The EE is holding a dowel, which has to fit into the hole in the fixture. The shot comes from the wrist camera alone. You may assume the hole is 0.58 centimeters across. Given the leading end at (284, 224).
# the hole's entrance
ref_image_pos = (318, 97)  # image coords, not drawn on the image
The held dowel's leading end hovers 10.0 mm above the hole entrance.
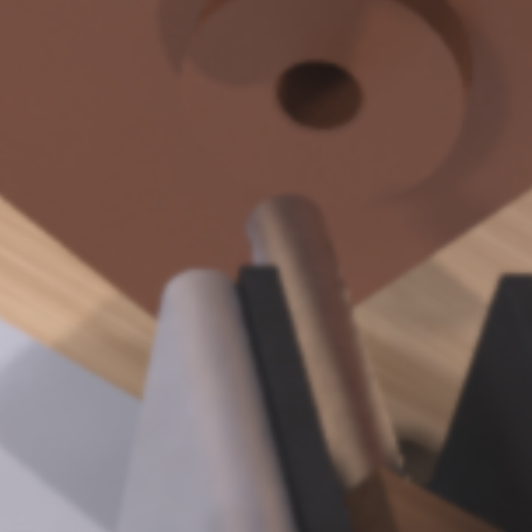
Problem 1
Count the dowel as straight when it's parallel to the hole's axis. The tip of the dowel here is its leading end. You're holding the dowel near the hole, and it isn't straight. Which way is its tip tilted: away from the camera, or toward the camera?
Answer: away
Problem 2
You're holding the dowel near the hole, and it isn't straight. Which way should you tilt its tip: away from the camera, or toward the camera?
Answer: toward
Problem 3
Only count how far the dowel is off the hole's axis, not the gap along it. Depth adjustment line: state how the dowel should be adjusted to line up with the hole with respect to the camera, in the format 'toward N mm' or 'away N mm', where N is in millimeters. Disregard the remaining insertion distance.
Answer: toward 3.6 mm
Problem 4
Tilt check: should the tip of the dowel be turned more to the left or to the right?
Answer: right
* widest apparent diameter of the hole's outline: 86 px
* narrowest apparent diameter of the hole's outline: 68 px
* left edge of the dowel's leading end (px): (246, 221)
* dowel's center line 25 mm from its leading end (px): (362, 493)
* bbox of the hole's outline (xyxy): [276, 63, 361, 131]
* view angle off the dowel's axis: 40°
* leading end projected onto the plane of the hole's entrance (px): (310, 138)
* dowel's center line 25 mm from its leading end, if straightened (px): (207, 485)
